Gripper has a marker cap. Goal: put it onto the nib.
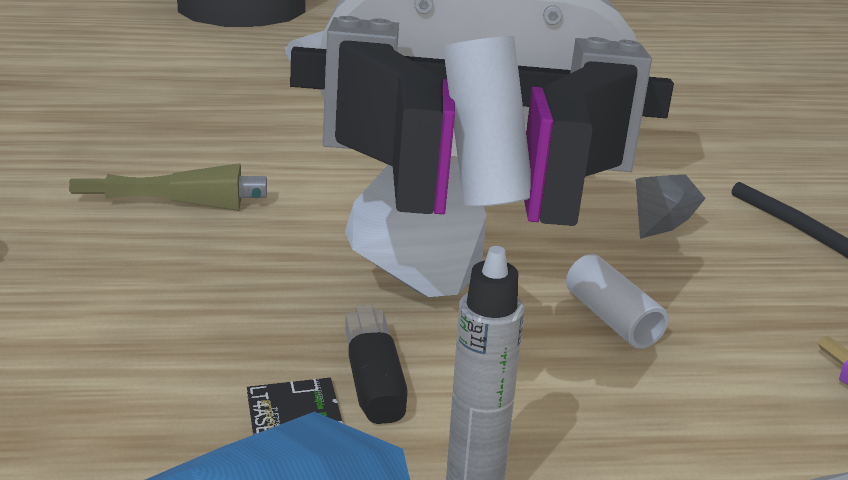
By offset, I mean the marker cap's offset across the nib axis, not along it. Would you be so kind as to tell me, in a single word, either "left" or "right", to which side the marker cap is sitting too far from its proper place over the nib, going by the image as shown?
left
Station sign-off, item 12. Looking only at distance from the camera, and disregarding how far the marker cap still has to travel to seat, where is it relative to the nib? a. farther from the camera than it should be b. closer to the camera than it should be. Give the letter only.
a
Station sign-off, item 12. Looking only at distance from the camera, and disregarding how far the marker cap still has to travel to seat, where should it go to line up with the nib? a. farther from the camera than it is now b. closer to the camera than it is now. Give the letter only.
b
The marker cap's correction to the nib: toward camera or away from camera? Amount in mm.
Toward camera, 7.0 mm.
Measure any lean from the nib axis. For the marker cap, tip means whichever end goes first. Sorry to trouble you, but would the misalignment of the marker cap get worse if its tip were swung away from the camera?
No
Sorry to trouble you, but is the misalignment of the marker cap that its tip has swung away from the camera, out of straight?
No
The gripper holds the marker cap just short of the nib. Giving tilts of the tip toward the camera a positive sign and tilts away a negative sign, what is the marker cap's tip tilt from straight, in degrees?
+21°
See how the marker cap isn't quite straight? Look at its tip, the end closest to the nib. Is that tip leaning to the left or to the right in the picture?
Right
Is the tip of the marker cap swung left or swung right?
It's swung right.
